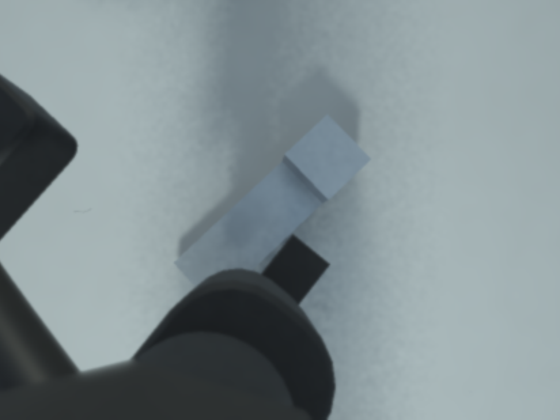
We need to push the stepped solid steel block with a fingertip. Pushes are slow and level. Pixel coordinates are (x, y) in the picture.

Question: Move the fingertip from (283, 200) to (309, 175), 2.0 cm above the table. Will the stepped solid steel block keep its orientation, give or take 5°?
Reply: Yes.
